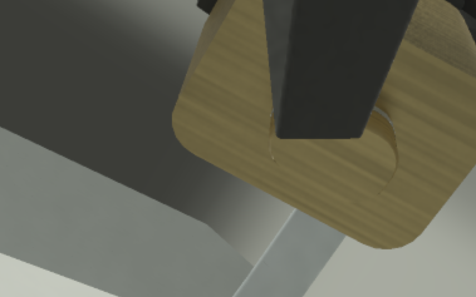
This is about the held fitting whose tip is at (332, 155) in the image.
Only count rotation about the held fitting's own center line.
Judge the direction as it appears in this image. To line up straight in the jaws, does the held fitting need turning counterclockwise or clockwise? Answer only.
Clockwise
